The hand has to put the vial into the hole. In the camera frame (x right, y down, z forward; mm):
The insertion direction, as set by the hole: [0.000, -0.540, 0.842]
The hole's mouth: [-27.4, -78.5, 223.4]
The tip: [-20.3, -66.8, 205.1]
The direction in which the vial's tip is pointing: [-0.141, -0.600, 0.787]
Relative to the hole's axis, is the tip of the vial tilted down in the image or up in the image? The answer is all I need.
up

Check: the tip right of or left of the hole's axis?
right

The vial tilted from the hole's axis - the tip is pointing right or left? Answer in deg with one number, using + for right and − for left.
-8
